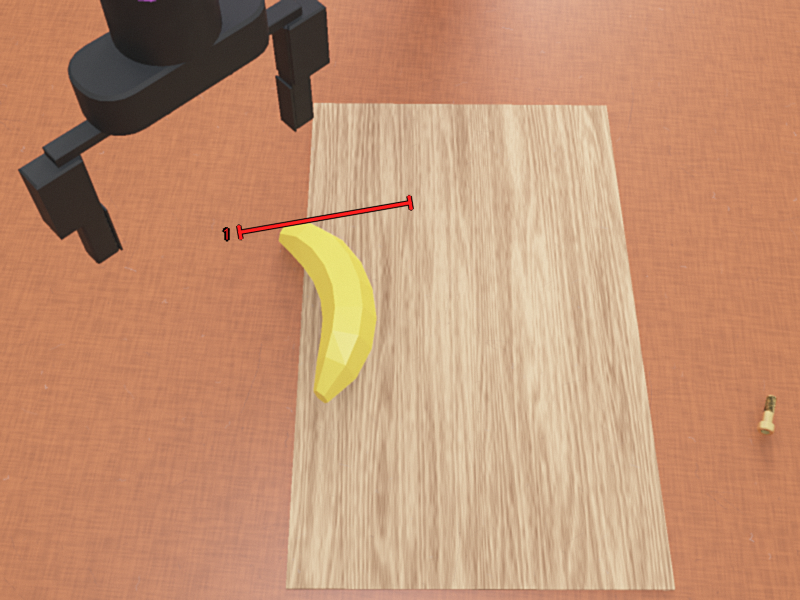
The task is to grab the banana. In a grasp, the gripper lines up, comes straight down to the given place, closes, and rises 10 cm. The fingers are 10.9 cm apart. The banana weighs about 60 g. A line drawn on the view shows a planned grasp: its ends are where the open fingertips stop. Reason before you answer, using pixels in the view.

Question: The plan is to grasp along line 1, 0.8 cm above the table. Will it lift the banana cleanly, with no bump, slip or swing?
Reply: Open fingertips: [239, 232] and [410, 202]
Way in: clear.
The fingers overlap it by 0.6 cm from their tips.
They meet a corner or a slope.
That's too steep for friction to hold.
Answer: No.
